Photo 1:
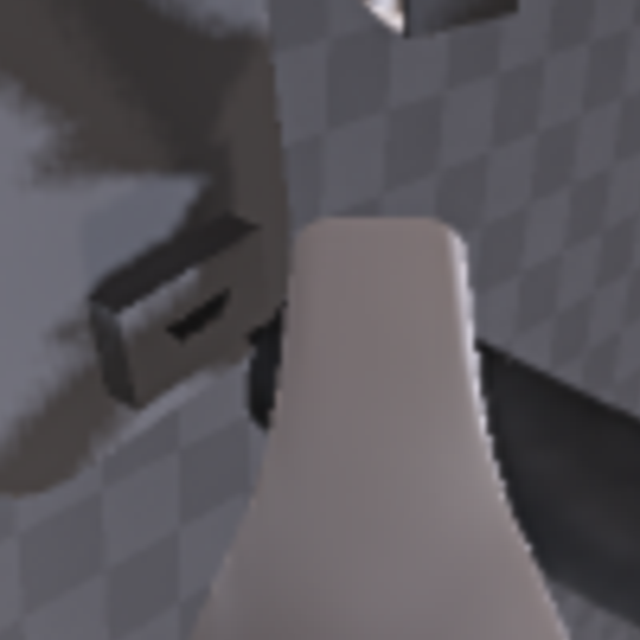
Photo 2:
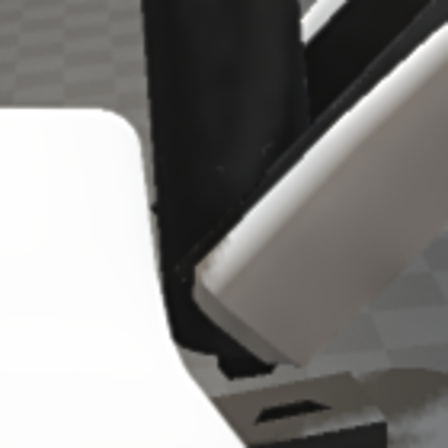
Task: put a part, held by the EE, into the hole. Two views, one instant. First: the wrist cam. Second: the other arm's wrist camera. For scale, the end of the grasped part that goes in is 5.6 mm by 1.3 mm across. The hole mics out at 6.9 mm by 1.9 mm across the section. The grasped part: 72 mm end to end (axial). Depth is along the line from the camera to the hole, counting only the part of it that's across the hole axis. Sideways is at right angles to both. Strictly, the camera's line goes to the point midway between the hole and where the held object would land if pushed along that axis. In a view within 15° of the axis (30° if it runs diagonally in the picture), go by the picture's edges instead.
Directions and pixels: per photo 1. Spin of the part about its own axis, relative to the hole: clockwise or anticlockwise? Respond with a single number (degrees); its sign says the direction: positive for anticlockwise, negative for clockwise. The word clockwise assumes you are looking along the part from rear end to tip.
-5
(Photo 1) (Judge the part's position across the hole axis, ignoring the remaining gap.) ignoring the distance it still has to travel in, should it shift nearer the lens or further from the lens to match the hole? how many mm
nearer the lens, 3.0 mm
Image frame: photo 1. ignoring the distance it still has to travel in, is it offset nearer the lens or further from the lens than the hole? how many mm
further from the lens, 3.0 mm
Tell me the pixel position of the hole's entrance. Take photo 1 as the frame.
x=200, y=318
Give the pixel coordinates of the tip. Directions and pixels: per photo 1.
x=262, y=329
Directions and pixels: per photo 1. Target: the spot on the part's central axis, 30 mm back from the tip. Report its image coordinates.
x=577, y=490
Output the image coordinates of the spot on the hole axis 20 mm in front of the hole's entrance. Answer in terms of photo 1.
x=392, y=418
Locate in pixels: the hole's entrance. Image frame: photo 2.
x=289, y=410
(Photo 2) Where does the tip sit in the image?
x=249, y=375
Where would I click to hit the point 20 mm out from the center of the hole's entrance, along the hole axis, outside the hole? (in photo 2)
x=275, y=207
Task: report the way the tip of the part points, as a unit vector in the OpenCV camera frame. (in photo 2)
[0.12, 0.91, 0.40]
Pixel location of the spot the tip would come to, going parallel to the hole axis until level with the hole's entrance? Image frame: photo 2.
x=252, y=409
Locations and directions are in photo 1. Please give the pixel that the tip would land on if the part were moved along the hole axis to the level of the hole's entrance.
x=230, y=313
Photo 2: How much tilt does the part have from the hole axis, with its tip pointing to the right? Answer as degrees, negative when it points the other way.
0
